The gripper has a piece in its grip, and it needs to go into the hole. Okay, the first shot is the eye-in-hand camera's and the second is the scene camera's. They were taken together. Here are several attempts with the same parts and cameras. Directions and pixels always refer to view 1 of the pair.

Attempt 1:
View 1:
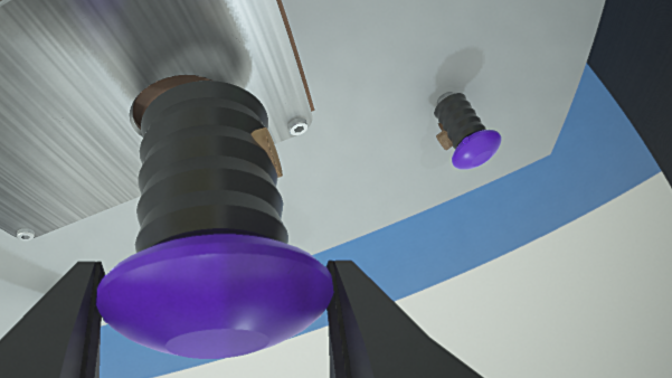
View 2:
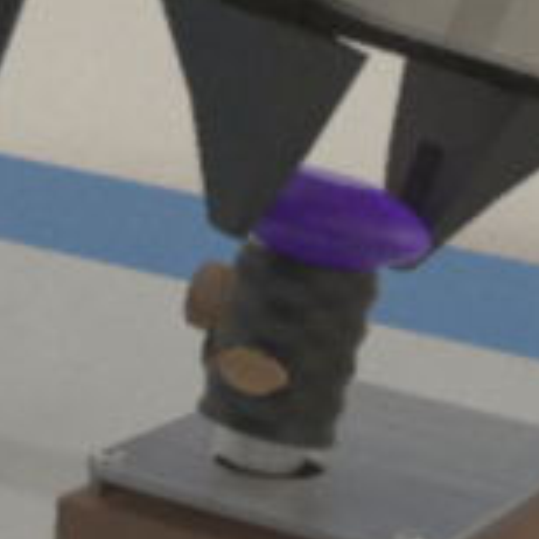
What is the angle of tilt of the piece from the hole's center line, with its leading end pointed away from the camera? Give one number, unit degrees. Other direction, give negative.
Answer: 4
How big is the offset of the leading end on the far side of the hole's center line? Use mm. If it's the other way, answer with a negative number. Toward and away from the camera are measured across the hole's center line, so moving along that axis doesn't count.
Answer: -1.8
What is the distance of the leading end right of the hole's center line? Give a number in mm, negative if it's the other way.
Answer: 6.9
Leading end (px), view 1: (203, 105)
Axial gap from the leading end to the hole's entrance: 1.6 mm

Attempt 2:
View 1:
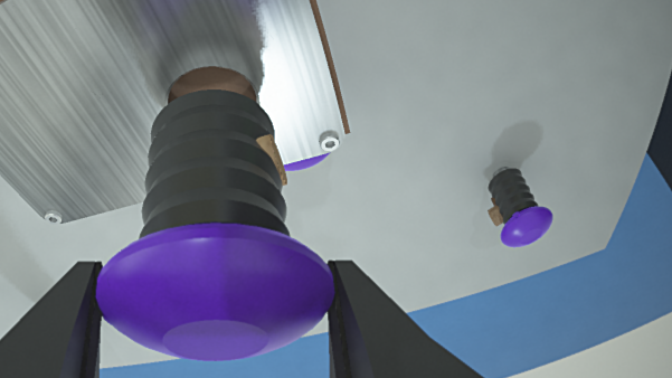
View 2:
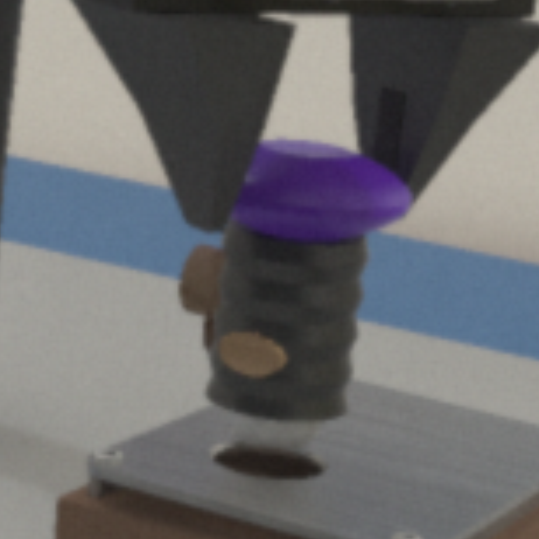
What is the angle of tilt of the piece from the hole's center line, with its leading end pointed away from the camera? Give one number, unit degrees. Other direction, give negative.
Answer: 0
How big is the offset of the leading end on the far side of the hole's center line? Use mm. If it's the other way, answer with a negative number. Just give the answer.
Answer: 0.0
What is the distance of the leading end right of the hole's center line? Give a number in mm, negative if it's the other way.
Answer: 0.0
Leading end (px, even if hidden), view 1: (212, 118)
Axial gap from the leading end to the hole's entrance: 5.9 mm

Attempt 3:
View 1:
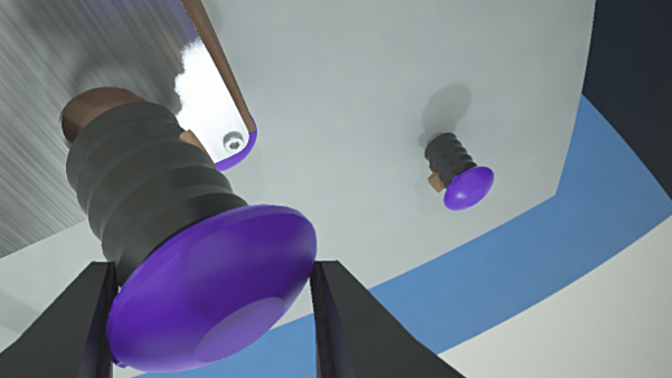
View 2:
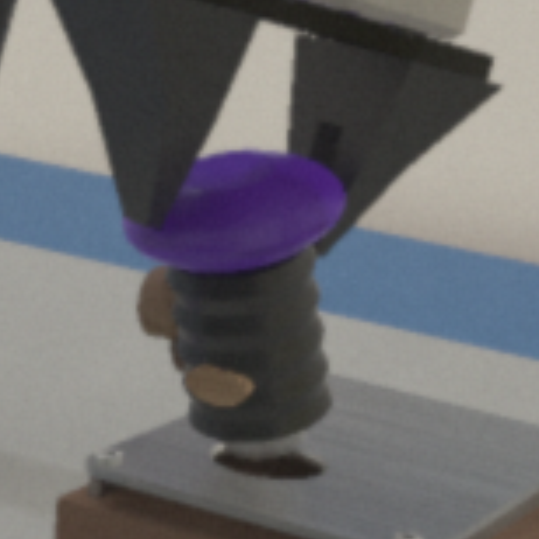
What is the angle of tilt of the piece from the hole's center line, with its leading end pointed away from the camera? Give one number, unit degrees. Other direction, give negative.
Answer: 3
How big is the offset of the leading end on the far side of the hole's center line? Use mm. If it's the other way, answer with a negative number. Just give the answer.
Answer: -0.2
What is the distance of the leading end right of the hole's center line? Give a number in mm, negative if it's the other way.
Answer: 2.1
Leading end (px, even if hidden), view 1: (114, 137)
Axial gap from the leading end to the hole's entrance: 5.3 mm

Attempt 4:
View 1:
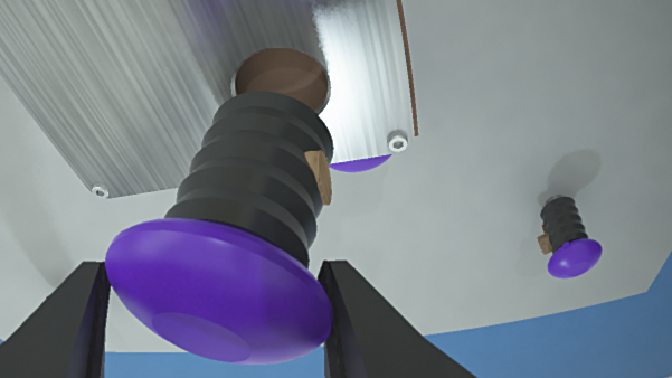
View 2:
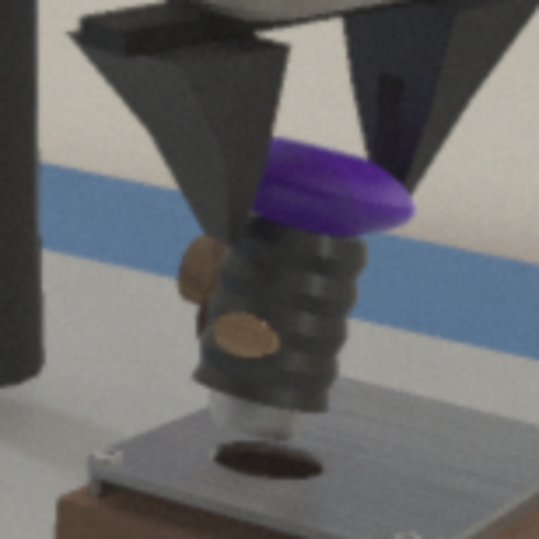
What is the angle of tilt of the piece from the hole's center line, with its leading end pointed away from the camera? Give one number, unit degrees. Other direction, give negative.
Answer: 0
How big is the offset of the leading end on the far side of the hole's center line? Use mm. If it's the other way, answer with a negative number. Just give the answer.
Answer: 7.3
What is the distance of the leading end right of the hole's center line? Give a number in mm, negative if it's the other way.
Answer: -0.4
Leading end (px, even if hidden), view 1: (278, 122)
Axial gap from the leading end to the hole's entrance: 5.2 mm

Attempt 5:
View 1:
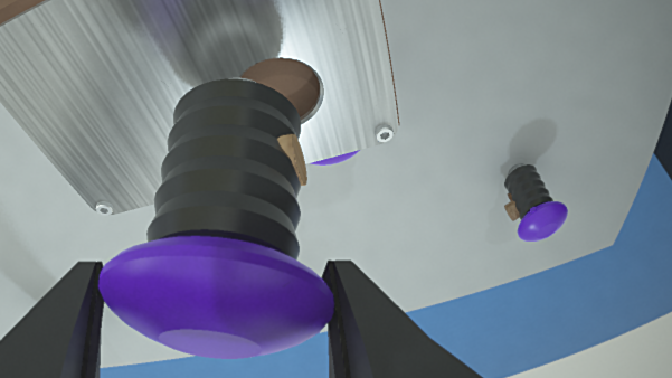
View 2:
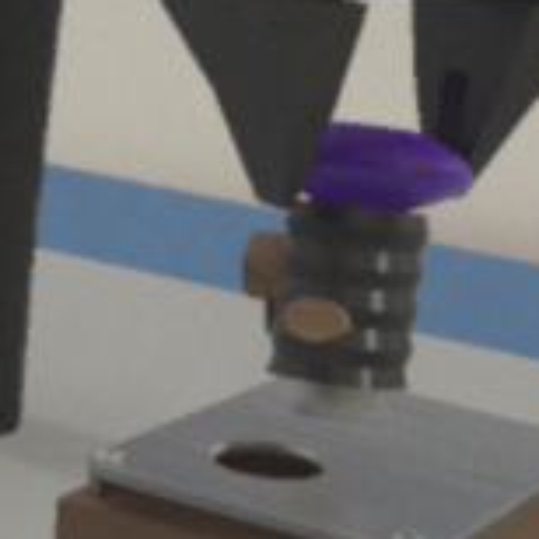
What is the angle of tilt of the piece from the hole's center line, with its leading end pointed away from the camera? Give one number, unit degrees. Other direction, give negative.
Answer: -6
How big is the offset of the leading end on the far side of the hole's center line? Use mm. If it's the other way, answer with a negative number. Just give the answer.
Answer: -8.0
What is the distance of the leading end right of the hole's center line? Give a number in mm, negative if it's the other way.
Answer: -11.3
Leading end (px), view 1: (239, 103)
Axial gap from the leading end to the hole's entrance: 10.9 mm
